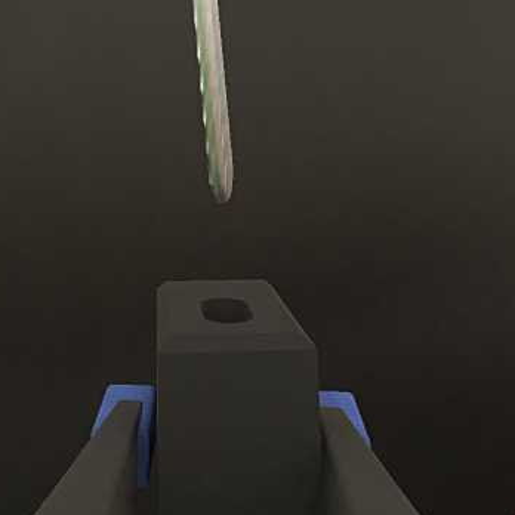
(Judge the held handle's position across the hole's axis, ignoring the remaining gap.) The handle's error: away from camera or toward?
Away from the camera.

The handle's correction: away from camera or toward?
Toward the camera.

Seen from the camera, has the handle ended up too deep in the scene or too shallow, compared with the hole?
Too deep

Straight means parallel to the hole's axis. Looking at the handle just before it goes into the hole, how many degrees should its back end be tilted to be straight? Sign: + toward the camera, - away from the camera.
-8°

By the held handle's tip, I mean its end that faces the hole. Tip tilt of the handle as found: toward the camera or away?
As found, the tip is tilted 8° away from the camera.

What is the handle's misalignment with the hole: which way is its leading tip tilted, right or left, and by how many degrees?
Right, 4 degrees

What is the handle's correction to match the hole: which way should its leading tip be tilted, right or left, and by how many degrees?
Left, 4 degrees
